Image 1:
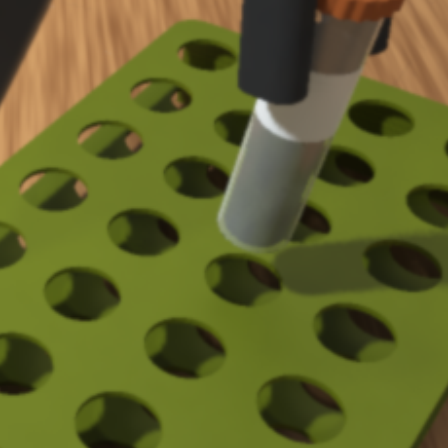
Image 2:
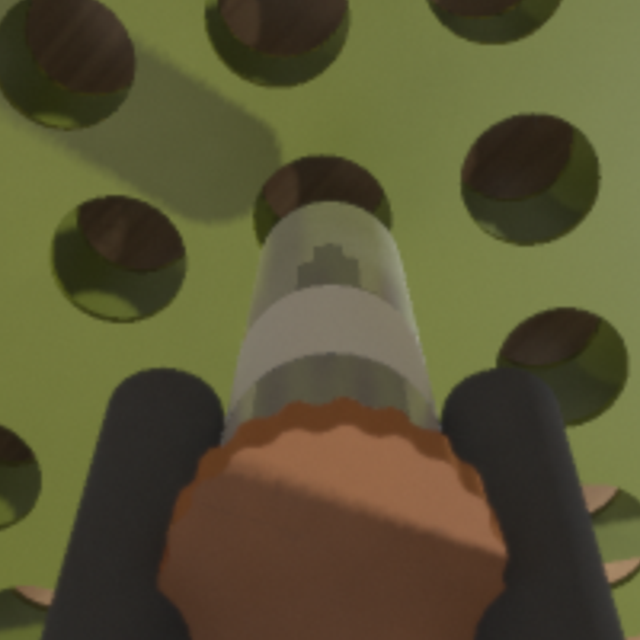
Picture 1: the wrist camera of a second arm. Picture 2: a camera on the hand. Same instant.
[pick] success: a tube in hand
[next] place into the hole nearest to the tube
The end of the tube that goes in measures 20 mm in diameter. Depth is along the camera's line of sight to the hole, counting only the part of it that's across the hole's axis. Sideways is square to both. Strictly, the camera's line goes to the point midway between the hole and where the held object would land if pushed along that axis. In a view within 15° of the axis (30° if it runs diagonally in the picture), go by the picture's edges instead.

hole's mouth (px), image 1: [243, 278]
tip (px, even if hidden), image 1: [253, 228]
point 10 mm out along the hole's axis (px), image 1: [248, 253]
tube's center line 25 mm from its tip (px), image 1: [278, 162]
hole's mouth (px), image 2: [322, 220]
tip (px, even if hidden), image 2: [329, 269]
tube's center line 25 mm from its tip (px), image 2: [330, 327]
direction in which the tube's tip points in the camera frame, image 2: [-0.01, -0.16, 0.99]
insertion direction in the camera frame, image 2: [0.00, -0.28, 0.96]
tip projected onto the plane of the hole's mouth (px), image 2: [330, 218]
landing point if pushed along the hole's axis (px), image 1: [241, 281]
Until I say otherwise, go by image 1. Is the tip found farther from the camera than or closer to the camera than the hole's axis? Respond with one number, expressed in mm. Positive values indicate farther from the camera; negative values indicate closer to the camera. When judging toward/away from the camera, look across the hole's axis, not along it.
-1.3
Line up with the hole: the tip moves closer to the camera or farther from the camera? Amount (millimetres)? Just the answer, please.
1.3 mm farther
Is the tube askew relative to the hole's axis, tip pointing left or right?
left
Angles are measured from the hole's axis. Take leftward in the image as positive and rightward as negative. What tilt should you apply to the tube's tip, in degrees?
-6.0°
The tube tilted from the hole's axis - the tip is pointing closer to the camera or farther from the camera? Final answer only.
farther
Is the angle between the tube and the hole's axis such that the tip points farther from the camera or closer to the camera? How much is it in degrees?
4.1° farther
